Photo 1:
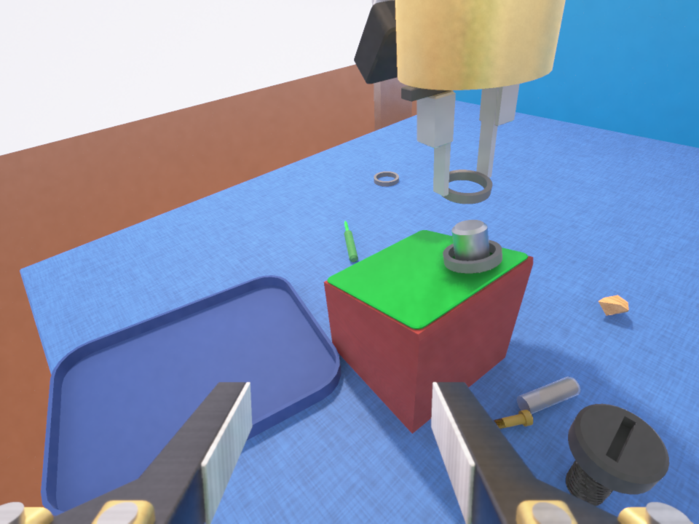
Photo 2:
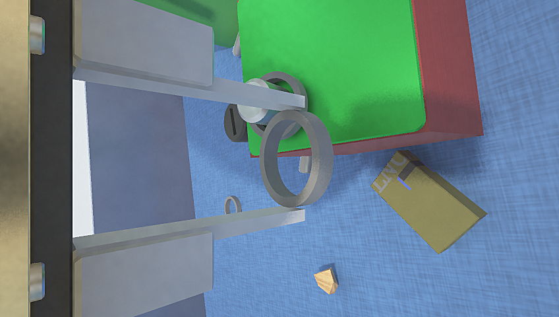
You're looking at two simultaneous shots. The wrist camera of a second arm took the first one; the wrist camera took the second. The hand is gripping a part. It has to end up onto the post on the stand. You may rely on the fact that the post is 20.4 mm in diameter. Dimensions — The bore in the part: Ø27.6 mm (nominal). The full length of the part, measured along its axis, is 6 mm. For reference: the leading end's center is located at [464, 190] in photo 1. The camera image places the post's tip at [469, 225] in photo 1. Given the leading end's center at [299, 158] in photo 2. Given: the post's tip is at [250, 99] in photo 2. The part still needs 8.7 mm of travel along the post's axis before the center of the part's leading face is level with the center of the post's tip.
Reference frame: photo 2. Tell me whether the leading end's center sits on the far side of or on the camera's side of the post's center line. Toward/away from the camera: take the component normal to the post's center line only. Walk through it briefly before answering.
Photo 2: leading end at [299, 158], post at [250, 99]
Photo 1: leading end at [464, 190], post at [469, 225]
Let g be the gap along the axis, d the offset away from photo 2's camera, and s the offset downward in photo 2
s ≈ 20.1 mm
In photo 2 it looks -22.1 mm out along the axis: 0.67 g + 0.74 d - 0.09 s = -22.1
In photo 1 it looks 23.4 mm out along the axis: 0.93 g - 0.32 d + 0.19 s = 23.4
Solving: g = 8.9 mm, d = -35.4 mm
Answer: Camera's side
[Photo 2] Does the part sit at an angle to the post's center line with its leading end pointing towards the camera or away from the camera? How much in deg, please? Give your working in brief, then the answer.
Leading end at [299, 158]
10 mm back along its center line: [277, 158]
If it were straight, that would be at [284, 158]
The difference has a component of 7.7 px away from the camera
At about 2.43 px/mm, that's 7.7 / 2.43 = 3.2 mm
Its back end leans asin(3.2 / 10) = 19° that way, so its leading end points towards the camera
Answer: 19° towards
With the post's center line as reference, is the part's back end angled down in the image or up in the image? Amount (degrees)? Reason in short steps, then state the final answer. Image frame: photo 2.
Leading end at [299, 158]
10 mm back along its center line: [277, 158]
If it were straight, that would be at [284, 158]
The difference has a component of 2.0 px down in the image
At about 2.92 px/mm, that's 2.0 / 2.92 = 0.7 mm
Its back end leans asin(0.7 / 10) = 4° that way, so its leading end points up in the image
Answer: 4° down
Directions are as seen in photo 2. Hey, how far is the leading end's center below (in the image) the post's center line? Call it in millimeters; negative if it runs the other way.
+20.1
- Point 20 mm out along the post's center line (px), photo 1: [465, 192]
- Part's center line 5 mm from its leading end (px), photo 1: [465, 184]
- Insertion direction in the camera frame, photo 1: [0.22, 0.88, 0.41]
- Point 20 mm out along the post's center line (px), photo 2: [217, 91]
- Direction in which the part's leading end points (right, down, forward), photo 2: [0.81, -0.01, 0.59]
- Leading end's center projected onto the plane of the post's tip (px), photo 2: [310, 158]
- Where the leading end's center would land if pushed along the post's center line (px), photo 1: [465, 202]
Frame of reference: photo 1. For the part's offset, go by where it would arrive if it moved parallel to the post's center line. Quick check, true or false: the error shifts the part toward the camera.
False
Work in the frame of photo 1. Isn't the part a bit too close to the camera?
No
